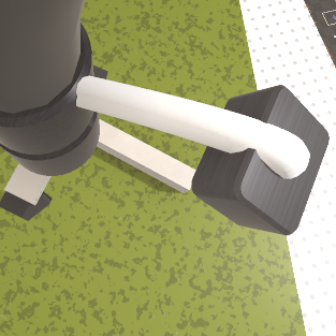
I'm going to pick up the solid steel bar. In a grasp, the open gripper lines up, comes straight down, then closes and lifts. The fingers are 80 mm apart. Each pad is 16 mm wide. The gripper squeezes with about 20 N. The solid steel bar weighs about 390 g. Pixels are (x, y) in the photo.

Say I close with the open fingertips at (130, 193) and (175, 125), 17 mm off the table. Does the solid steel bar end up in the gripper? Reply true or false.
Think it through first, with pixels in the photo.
Way in: clear.
The fingers overlap it by 3 mm from their tips.
Width at the pads: 20 mm
Once gripped, the pads press on it head-on.
Weight: about 390 g
Center of mass: (134, 152), 19 mm horizontally from the middle of where it's gripped
The pads can hold that.
Answer: true
